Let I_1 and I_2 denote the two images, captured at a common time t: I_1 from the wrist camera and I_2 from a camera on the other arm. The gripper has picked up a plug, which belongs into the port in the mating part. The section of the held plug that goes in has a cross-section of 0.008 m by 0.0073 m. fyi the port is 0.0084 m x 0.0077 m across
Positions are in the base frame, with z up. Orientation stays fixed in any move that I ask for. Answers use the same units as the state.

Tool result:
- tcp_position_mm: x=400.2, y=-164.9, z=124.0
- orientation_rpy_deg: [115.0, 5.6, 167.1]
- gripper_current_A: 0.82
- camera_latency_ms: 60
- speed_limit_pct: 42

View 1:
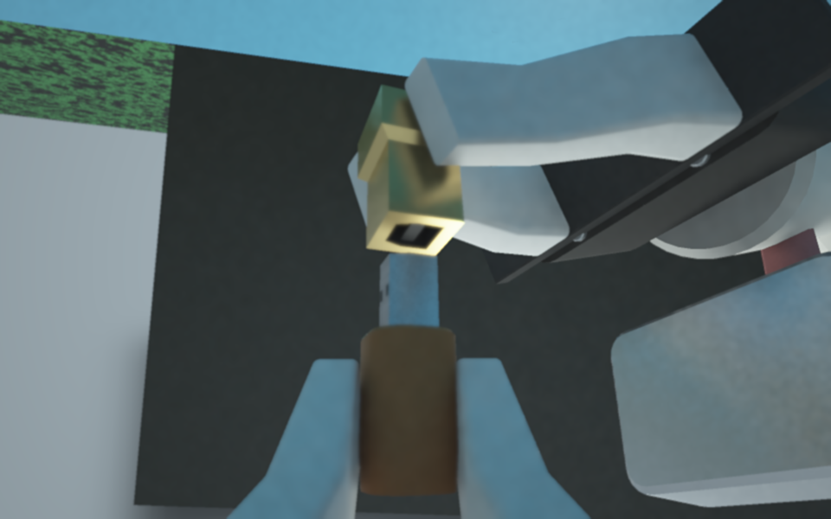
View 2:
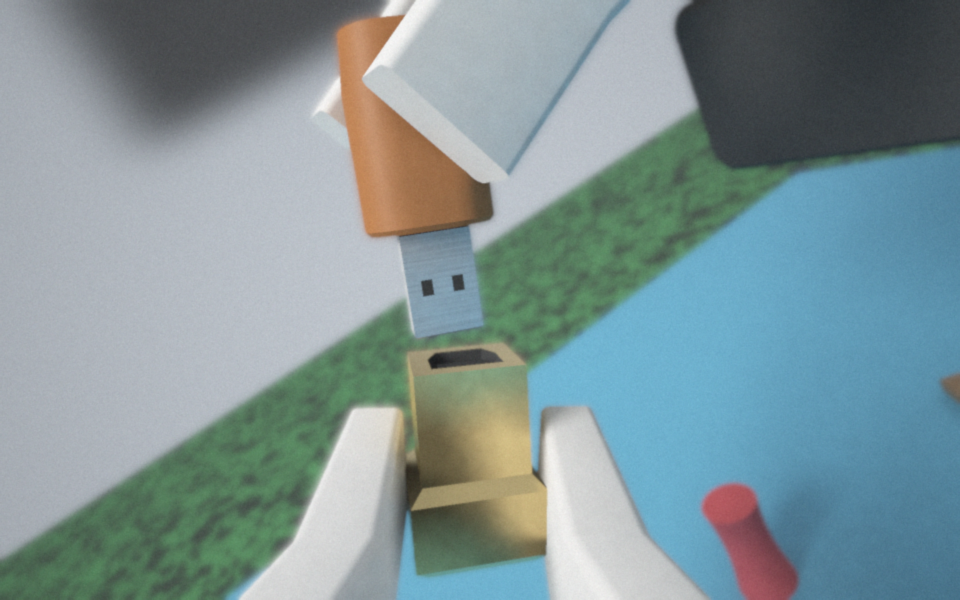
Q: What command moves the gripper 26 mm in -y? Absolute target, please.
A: x=400.2, y=-190.9, z=124.0
